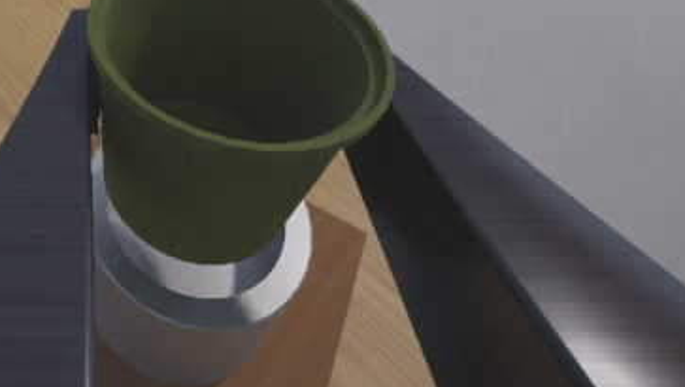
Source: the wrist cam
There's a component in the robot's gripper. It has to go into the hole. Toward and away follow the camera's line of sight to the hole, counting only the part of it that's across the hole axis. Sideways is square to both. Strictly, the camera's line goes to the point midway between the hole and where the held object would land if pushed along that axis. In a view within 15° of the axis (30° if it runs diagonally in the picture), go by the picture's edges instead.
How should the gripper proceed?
Tilt the component's rear end 2.8° towards the camera, pivoting on its lower end. Shift the component 1.7 mm right and 4.4 mm away from the camera. Then slide it straight in.
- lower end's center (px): (192,172)
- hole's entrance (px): (193,201)
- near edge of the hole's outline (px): (169,289)
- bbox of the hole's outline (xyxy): [106, 126, 285, 298]
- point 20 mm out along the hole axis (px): (208,150)
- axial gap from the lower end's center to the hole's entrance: 17.7 mm
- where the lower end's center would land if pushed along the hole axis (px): (180,216)
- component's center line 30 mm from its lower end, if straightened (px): (220,68)
